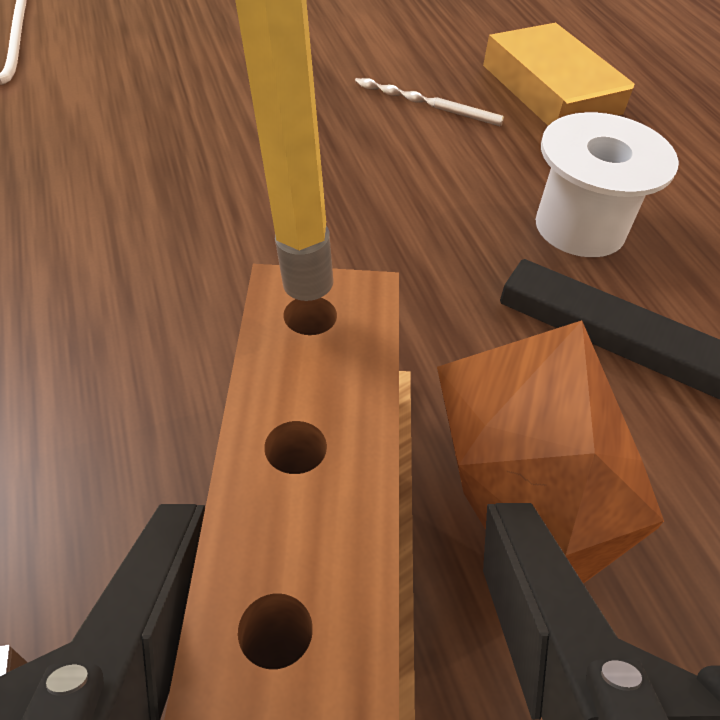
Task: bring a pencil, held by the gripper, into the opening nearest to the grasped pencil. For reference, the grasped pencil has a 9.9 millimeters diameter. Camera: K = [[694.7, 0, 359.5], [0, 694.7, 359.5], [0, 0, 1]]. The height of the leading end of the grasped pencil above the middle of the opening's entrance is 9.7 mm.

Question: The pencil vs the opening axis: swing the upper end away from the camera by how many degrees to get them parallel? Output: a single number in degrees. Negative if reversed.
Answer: 2
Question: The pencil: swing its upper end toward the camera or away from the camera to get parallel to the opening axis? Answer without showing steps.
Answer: Away
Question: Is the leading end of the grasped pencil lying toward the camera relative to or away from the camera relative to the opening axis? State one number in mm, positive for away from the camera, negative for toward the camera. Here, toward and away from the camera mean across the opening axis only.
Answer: -1.1
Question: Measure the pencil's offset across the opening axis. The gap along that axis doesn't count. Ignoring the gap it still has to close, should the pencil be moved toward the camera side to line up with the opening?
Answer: No
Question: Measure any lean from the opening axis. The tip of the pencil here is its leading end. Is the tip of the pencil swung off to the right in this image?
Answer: Yes.
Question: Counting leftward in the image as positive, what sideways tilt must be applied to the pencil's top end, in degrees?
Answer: -5°
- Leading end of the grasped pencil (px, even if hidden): (308, 285)
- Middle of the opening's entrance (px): (310, 315)
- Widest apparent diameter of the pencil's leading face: 40 px
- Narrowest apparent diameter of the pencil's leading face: 29 px
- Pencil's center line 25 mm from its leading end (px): (295, 182)
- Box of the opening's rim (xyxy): [283, 295, 336, 335]
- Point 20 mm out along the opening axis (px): (309, 241)
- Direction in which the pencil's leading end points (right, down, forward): [0.03, 0.60, 0.80]
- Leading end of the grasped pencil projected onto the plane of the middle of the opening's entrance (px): (308, 318)
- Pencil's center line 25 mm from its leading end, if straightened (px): (307, 178)
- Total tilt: 5°
